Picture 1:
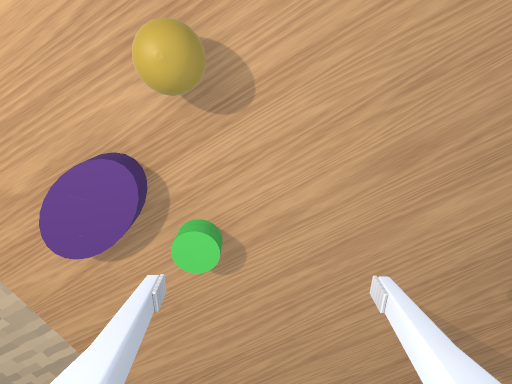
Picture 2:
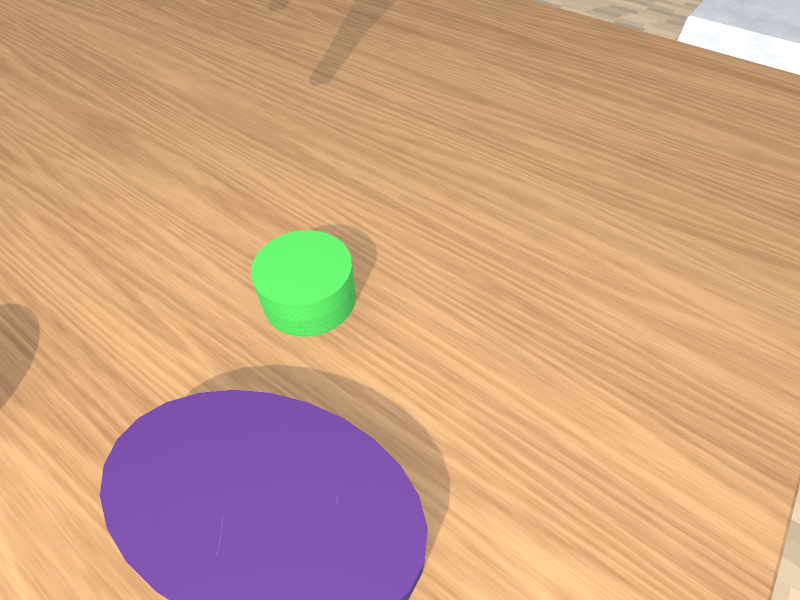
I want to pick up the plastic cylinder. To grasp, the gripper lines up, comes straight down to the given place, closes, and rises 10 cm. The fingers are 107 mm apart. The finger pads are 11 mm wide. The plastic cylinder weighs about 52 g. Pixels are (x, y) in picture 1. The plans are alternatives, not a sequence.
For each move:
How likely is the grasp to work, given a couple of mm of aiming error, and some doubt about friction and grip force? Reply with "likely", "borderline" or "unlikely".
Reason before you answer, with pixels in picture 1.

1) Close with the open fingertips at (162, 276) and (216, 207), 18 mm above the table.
Way in: clear.
The fingers overlap it by 9 mm from their tips.
Width at the pads: 49 mm
Once gripped, the pads press on it about 10° from head-on.
Weight: about 52 g
Center of mass: (197, 246), 11 mm horizontally from the middle of where it's gripped
The pads can hold that.
Answer: likely

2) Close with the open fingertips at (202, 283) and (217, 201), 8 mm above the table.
Way in: clear.
The fingers overlap it by 20 mm from their tips.
Width at the pads: 49 mm
Once gripped, the pads press on it about 15° from head-on.
Weight: about 52 g
Center of mass: (197, 246), 12 mm horizontally from the middle of where it's gripped
The pads can hold that.
Answer: likely

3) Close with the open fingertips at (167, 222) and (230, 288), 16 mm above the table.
Way in: clear.
The fingers overlap it by 11 mm from their tips.
Width at the pads: 51 mm
Once gripped, the pads press on it about 5° from head-on.
Weight: about 52 g
Center of mass: (197, 246), 6 mm horizontally from the middle of where it's gripped
The pads can hold that.
Answer: likely

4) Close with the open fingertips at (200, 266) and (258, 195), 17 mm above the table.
Way in: a finger hits the plastic cylinder at (194, 270).
Answer: unlikely

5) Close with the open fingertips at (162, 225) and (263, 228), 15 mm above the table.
Way in: clear.
The fingers overlap it by 12 mm from their tips.
They only catch its edge, so the first finger pushes it aside.
Answer: unlikely

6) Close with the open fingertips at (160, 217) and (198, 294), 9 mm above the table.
Way in: clear.
The fingers overlap it by 18 mm from their tips.
They only catch its edge, so the first finger pushes it aside.
Answer: unlikely

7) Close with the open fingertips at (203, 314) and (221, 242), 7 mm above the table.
Way in: a finger hits the plastic cylinder at (220, 252).
Answer: unlikely

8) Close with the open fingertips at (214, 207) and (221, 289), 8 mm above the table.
Way in: clear.
The fingers overlap it by 20 mm from their tips.
They only catch its edge, so the first finger pushes it aside.
Answer: unlikely
